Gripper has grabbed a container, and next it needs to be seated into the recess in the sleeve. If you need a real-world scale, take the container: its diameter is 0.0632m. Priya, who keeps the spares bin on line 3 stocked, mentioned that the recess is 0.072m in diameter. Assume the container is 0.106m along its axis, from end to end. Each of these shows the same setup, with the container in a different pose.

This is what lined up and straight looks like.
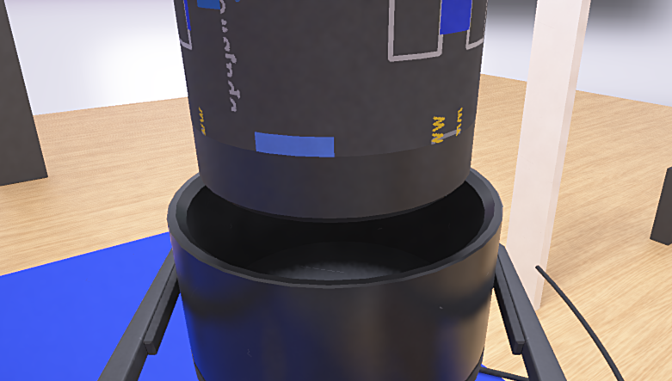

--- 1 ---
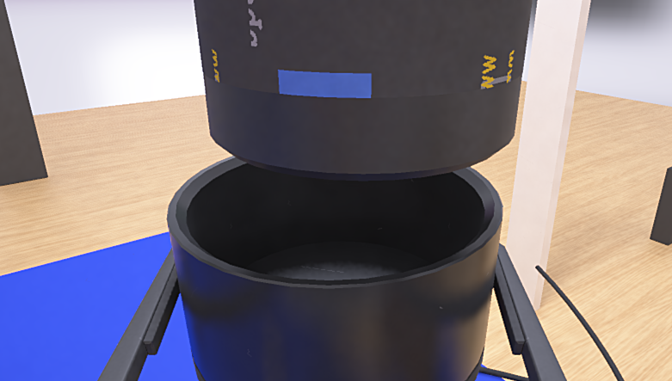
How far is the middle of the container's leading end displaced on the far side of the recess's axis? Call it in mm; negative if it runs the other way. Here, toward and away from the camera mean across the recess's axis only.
-9
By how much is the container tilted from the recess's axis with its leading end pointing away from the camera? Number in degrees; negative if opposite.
-2
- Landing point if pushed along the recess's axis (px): (361, 207)
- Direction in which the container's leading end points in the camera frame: [0.00, 0.91, 0.42]

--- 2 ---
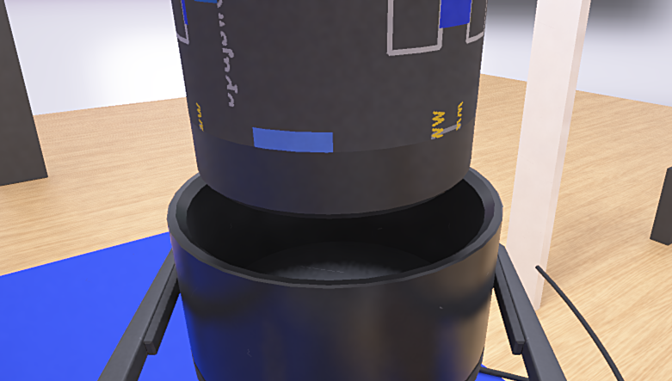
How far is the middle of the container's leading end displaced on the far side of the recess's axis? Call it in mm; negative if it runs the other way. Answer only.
0
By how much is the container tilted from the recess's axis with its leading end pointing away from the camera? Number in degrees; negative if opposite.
+1
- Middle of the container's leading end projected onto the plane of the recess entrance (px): (336, 192)
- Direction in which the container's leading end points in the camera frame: [0.00, 0.89, 0.46]

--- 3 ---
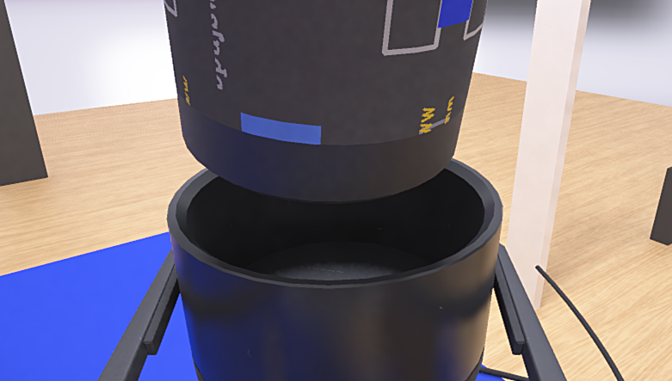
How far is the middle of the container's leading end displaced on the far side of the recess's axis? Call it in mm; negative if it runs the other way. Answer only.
+2
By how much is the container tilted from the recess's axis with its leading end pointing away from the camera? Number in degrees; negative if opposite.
+10
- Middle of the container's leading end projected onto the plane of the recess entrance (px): (324, 187)
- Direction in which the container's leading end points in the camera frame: [-0.08, 0.80, 0.59]

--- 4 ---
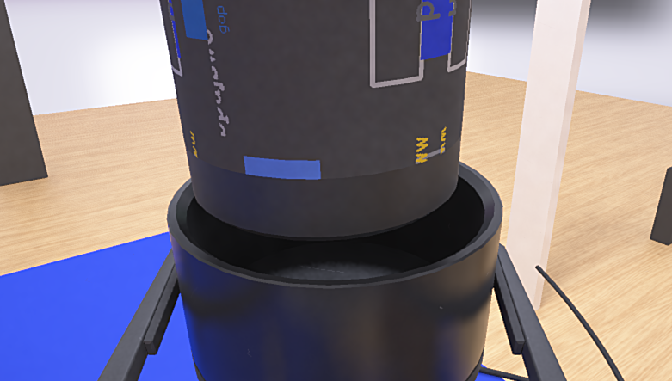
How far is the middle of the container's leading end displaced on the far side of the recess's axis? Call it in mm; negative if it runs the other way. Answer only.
+1
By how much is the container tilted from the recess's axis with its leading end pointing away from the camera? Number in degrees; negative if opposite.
0
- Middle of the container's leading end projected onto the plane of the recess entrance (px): (327, 189)
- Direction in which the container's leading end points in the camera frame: [0.02, 0.89, 0.45]

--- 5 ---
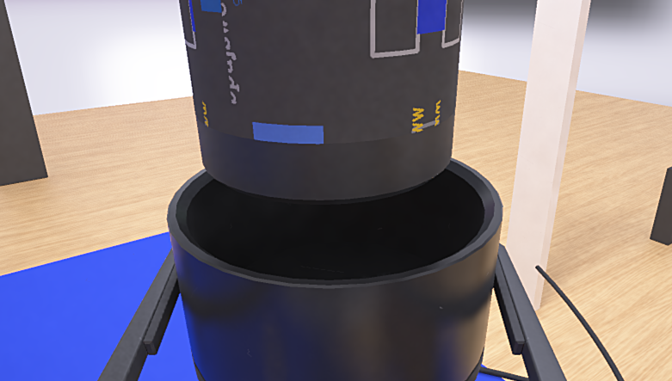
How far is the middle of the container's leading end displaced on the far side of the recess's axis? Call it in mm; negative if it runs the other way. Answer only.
+11
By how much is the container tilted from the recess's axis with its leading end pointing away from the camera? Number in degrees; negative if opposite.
-1
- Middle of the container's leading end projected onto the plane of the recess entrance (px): (329, 174)
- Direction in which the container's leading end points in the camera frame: [0.00, 0.90, 0.44]

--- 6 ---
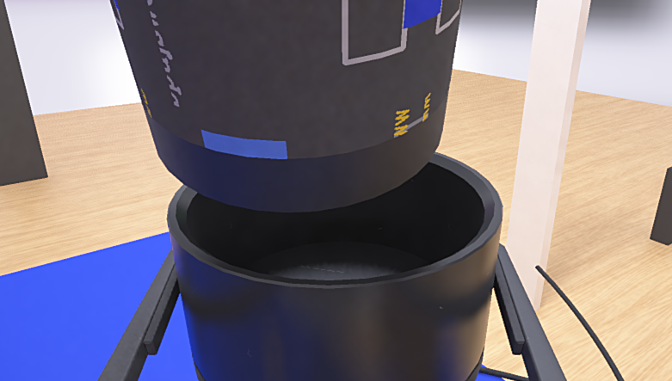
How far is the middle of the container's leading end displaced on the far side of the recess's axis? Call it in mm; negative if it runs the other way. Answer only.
-2
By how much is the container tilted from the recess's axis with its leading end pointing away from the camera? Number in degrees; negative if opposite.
+16
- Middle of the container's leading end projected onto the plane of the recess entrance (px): (305, 196)
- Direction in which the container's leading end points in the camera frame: [-0.01, 0.73, 0.68]
